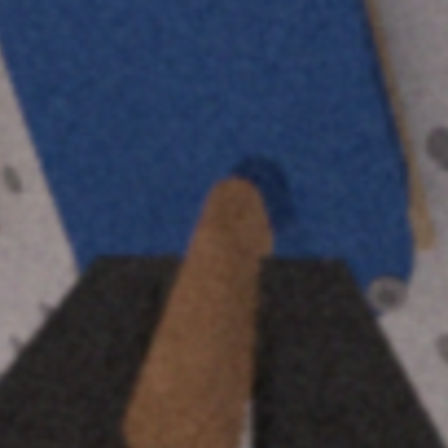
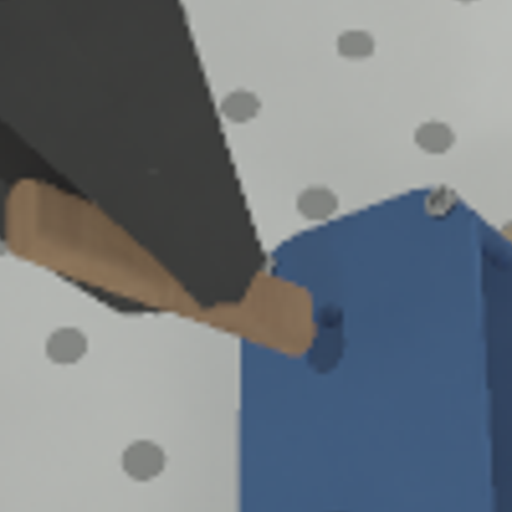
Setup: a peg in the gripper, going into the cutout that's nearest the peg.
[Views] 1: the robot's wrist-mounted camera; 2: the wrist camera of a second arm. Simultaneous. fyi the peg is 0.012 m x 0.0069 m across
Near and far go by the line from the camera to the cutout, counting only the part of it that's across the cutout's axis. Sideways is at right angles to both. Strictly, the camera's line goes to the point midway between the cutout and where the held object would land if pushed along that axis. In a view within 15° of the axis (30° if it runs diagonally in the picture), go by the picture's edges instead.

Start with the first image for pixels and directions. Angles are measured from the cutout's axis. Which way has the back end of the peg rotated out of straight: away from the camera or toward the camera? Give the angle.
Toward the camera, 9°
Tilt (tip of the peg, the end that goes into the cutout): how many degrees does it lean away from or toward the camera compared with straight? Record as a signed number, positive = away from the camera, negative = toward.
9°
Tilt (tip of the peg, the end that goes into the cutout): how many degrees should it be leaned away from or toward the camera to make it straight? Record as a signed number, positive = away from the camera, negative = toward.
-9°
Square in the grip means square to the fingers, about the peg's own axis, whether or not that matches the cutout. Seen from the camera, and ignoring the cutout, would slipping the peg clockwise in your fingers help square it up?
Yes
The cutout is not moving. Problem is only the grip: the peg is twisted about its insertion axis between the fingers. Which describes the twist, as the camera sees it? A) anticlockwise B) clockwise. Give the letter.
A
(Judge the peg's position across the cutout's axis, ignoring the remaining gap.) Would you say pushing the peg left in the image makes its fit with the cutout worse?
Yes
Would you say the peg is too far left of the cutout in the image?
Yes
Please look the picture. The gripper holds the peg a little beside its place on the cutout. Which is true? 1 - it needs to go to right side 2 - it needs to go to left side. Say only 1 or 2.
1
